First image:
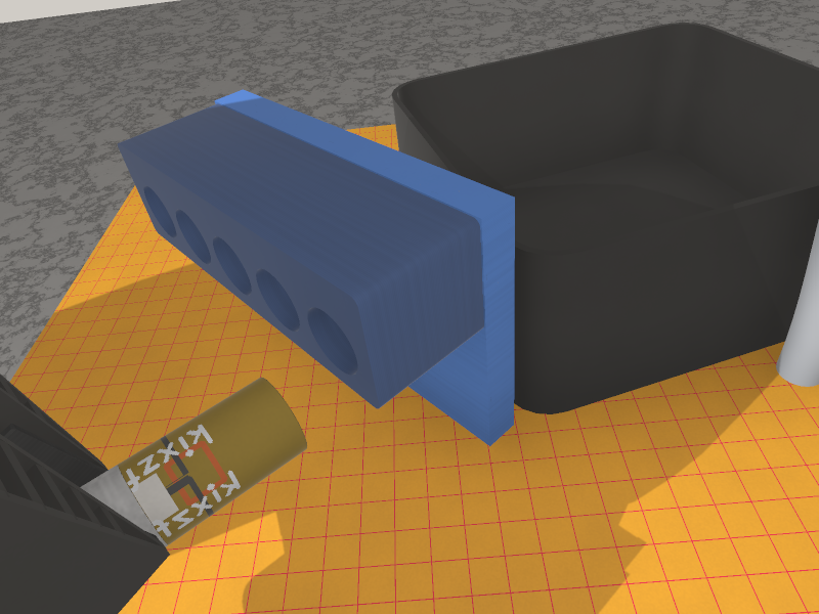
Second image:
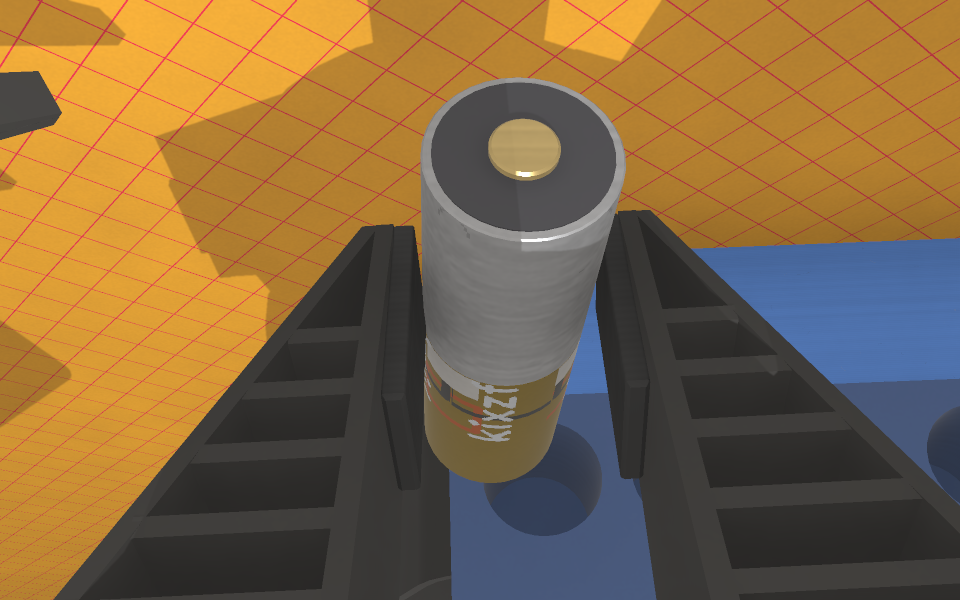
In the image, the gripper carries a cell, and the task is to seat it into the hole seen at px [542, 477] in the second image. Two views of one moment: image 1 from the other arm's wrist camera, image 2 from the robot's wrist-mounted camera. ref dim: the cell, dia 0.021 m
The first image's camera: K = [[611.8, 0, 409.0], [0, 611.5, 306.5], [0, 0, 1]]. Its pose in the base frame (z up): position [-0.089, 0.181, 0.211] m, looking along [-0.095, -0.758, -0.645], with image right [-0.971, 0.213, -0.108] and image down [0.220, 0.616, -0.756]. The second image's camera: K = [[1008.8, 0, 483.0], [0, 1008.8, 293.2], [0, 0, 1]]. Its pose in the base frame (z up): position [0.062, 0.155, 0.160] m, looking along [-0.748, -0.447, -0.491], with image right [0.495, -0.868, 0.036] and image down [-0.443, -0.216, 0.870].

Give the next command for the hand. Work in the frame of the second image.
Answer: Tilt the cell's tail end 3° left, pivoting on its tip. Shift the cell 9.4 mm right and 1.1 mm closer to the camera. Then push it straight in.
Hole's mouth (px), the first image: (332, 341)
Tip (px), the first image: (284, 412)
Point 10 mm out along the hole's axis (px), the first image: (302, 361)
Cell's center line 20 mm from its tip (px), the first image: (210, 460)
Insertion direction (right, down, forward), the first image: [0.73, -0.50, 0.47]
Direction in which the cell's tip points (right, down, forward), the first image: [0.77, -0.48, 0.42]
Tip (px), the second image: (489, 421)
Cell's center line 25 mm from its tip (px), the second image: (498, 352)
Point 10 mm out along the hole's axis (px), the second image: (544, 457)
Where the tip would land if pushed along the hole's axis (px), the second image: (490, 469)
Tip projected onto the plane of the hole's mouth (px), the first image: (354, 362)

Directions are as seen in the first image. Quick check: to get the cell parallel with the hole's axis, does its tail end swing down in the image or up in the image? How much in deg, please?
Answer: 2° down

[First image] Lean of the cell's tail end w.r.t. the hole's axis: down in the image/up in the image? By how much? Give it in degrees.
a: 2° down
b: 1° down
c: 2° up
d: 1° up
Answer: c
